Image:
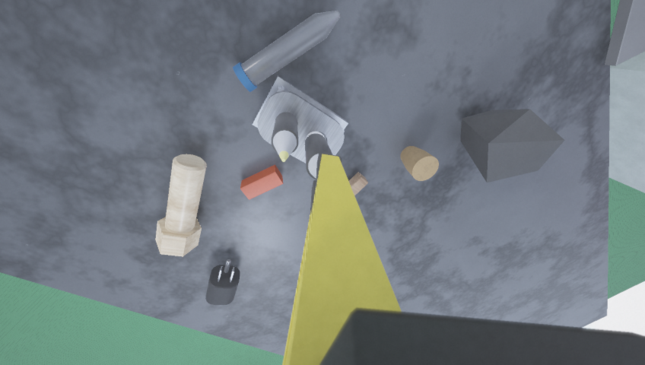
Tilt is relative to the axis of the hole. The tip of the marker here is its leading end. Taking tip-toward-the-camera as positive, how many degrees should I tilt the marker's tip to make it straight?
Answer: 8 degrees

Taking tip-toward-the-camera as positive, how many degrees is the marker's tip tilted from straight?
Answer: -8 degrees

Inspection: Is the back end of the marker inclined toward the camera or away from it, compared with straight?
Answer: The back end is inclined 8° toward the camera.

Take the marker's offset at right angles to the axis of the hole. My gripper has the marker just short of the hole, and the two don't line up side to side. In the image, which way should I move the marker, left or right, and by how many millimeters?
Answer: Right, 1.2 mm
